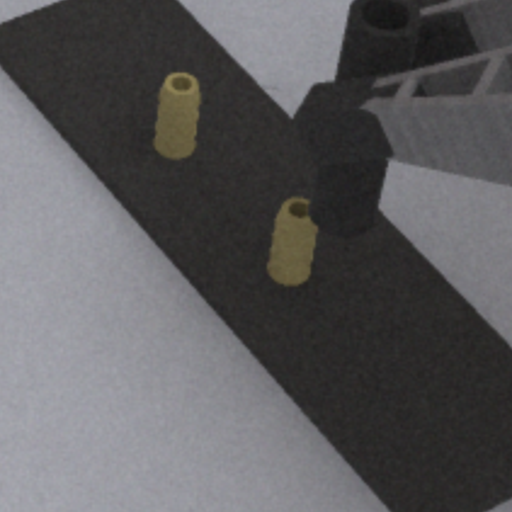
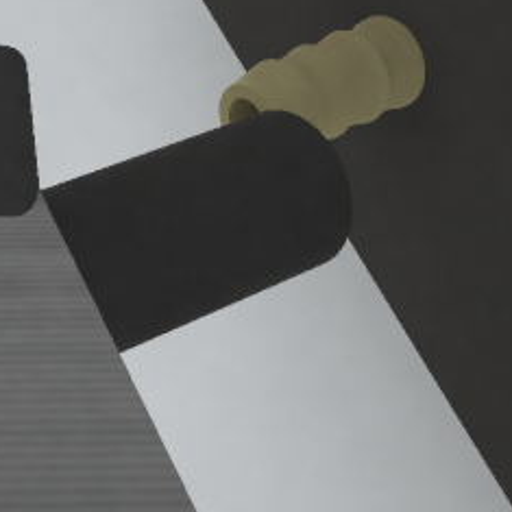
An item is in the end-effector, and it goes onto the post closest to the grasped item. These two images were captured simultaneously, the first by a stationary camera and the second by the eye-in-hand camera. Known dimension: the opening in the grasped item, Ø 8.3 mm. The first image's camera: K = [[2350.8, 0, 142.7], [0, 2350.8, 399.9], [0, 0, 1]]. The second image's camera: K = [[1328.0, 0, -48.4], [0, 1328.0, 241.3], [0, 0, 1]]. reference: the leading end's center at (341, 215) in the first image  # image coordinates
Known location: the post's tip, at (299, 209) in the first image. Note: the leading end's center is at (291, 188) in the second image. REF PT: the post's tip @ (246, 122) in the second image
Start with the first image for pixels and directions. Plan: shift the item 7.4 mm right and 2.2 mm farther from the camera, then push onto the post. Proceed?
No. That move goes the wrong way. Tilt the item's back end 4° closer to the camera, pivoting on its leading end. Move the item 7.4 mm left and 2.2 mm farther from the camera. Then guide it straight on.
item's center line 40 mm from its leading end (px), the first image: (381, 33)
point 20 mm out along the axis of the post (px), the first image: (313, 127)
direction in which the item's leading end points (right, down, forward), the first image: [-0.10, 0.68, 0.72]
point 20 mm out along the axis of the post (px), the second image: (36, 212)
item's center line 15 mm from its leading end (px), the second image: (132, 251)
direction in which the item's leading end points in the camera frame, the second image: [0.83, -0.30, 0.46]
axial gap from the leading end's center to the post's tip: 2.7 mm
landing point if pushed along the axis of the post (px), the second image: (317, 175)
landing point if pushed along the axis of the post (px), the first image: (339, 225)
